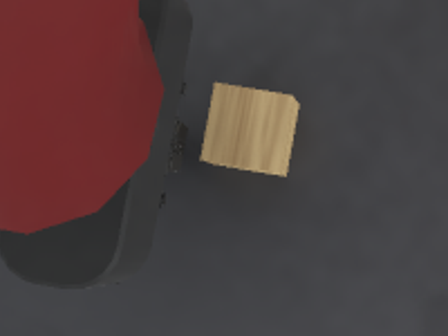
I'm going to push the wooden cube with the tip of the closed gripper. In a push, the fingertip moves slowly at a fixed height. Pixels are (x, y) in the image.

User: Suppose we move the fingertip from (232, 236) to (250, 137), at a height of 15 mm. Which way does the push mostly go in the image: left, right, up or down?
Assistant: up

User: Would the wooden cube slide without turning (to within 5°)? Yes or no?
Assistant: Yes
